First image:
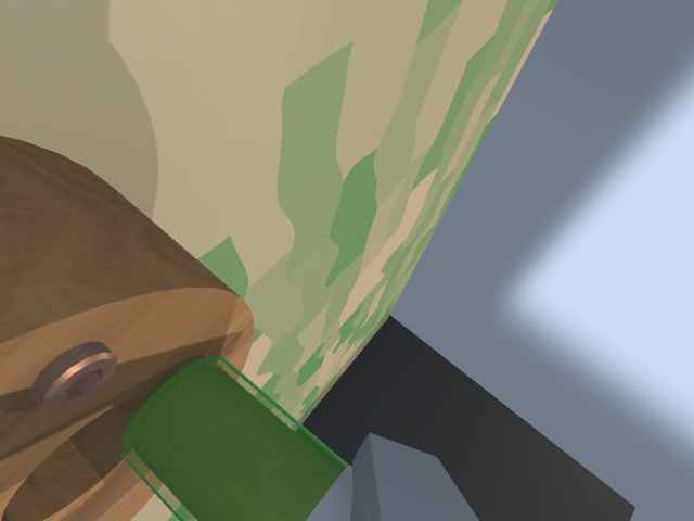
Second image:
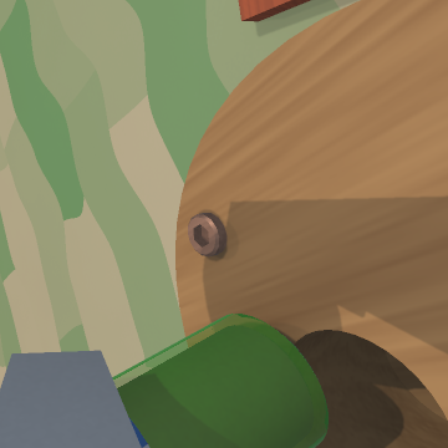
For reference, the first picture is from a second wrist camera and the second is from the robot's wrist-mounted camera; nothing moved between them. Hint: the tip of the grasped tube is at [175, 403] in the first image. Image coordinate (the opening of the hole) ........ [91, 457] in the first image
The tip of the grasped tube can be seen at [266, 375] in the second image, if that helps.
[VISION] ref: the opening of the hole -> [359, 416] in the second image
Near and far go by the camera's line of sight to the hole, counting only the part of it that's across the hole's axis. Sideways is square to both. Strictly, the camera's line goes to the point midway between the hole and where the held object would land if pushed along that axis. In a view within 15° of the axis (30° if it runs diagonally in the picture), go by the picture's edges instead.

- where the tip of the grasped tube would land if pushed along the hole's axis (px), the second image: [272, 373]
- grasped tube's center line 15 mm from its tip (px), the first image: [245, 470]
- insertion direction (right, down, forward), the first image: [-0.77, -0.59, 0.23]
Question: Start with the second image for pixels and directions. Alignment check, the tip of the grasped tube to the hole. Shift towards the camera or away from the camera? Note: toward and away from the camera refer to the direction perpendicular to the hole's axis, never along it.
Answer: towards
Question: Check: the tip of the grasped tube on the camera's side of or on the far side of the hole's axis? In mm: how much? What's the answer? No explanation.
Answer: 8.9 mm to the far side
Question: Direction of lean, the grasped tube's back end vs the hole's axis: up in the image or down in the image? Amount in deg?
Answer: 6° down
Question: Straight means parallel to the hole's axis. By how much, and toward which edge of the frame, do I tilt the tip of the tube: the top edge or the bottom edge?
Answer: 6° toward the bottom edge
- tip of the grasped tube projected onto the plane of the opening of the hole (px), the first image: [170, 398]
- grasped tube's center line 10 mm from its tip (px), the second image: [218, 408]
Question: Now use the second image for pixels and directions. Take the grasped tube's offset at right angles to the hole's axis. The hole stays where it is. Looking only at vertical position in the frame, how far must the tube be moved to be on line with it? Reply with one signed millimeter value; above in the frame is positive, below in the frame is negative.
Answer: -8.3 mm
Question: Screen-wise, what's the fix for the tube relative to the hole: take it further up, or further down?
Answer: Take it further down on the screen.
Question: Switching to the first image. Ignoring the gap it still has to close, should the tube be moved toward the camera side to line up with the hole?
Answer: Yes
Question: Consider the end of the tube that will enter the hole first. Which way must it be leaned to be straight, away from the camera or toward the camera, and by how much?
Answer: Toward the camera, 7°
